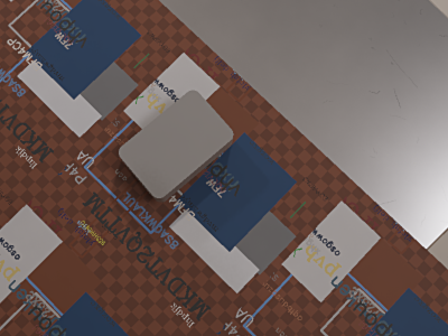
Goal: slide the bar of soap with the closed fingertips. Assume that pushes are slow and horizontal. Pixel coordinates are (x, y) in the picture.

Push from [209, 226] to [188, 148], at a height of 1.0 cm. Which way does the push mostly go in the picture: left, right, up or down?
up

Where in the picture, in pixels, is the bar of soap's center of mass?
[176, 146]

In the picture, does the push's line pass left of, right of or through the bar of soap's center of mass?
Right of it

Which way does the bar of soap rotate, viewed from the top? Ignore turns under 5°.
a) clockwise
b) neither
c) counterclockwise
c
